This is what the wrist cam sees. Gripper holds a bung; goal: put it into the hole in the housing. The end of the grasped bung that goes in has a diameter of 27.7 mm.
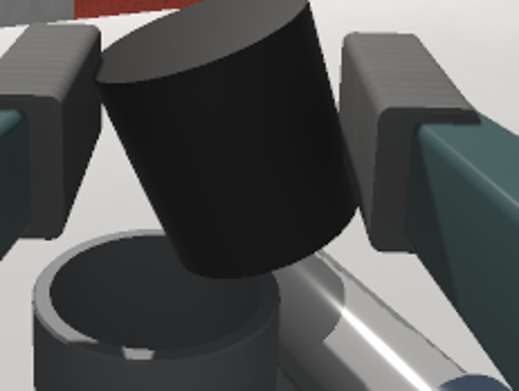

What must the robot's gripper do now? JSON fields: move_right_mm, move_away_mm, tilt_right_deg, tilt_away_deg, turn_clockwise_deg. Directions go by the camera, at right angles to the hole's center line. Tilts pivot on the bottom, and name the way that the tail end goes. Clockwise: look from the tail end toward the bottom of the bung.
{"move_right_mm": -14.3, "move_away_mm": -2.8, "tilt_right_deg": 20, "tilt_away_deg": 1, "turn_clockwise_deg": 0}
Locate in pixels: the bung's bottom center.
(265, 220)
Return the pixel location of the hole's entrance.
(156, 285)
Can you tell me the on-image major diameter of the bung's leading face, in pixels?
191 px
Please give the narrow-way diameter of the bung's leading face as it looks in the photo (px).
91 px
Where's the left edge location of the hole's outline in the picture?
(51, 282)
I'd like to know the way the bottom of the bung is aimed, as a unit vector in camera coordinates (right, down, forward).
[0.33, 0.91, 0.24]
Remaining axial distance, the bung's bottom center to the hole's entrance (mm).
8.7 mm
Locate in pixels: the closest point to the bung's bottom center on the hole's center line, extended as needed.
(157, 226)
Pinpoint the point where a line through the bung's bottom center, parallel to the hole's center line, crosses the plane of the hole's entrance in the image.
(262, 278)
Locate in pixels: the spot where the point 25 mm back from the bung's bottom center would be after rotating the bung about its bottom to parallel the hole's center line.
(273, 41)
